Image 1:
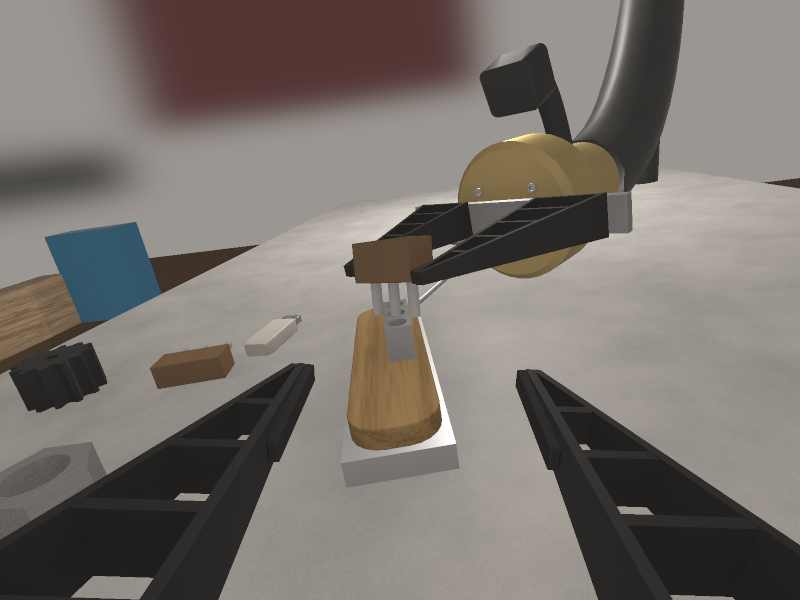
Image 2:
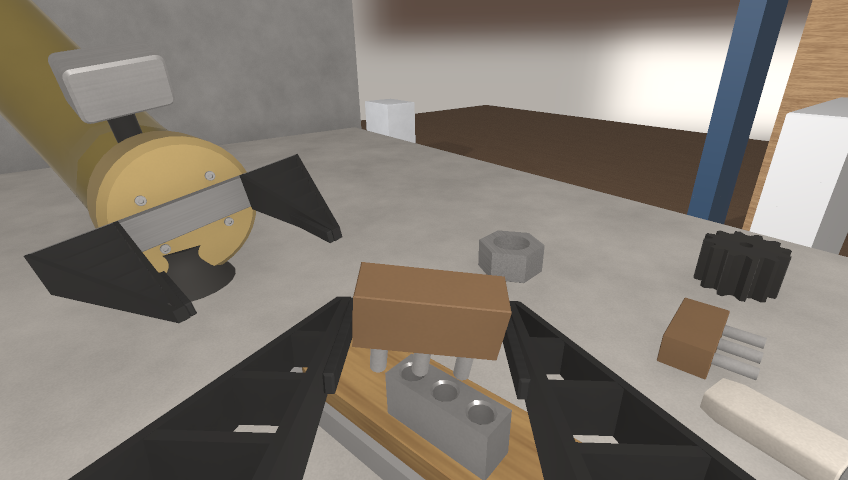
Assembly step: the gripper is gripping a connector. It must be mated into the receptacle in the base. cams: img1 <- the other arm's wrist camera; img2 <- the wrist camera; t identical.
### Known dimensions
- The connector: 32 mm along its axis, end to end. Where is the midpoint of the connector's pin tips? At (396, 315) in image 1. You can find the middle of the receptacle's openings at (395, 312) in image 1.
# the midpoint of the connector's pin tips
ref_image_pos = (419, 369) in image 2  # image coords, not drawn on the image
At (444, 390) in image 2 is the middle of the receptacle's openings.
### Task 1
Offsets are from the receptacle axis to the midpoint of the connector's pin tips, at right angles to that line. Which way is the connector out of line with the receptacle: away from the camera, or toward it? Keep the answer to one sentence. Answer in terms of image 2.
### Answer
It is out of line away from the camera.
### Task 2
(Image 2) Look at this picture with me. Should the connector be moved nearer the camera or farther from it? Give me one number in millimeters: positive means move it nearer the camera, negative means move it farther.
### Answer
+6 mm
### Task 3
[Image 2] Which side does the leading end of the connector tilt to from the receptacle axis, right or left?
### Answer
left
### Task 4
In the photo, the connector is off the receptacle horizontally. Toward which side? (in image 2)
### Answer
The left side
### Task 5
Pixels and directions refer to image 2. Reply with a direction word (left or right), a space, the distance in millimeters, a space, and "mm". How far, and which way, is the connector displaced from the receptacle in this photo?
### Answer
left 7 mm
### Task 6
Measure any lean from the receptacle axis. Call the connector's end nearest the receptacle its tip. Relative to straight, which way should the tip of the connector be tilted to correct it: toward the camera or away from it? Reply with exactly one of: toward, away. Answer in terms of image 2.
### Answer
toward
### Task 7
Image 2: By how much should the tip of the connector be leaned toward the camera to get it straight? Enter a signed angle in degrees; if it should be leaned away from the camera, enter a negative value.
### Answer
12°
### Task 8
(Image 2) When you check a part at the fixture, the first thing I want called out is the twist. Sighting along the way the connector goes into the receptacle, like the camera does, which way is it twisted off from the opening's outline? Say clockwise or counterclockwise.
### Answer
counterclockwise
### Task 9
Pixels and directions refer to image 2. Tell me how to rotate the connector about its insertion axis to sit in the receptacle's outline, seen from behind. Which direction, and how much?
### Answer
Clockwise, 40 degrees
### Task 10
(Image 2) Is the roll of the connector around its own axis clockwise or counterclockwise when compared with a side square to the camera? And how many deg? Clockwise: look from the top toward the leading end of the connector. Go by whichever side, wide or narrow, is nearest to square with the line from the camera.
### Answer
counterclockwise, 5°
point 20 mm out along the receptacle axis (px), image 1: (388, 270)
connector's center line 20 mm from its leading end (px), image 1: (392, 269)
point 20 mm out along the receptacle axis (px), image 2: (445, 330)
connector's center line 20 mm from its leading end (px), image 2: (427, 321)
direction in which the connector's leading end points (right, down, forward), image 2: [-0.11, 0.80, 0.59]
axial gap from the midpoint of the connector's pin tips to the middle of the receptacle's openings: 2 mm
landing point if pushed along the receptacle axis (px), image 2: (420, 375)
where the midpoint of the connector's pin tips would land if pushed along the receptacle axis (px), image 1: (396, 320)
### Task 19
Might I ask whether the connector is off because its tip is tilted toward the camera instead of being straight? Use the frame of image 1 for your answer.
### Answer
Yes
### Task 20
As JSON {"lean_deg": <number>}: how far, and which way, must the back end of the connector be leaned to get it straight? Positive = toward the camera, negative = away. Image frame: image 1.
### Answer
{"lean_deg": 13}
